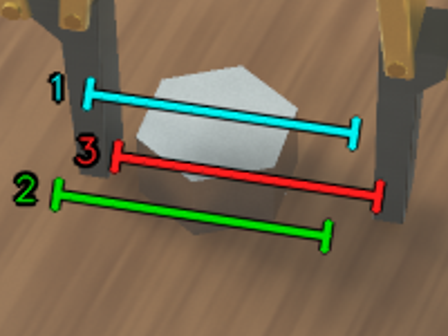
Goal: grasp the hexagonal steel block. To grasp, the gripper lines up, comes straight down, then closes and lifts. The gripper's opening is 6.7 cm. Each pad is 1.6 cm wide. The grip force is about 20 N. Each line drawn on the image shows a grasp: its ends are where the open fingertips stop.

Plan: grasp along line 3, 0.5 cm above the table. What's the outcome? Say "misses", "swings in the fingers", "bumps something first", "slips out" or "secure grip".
secure grip
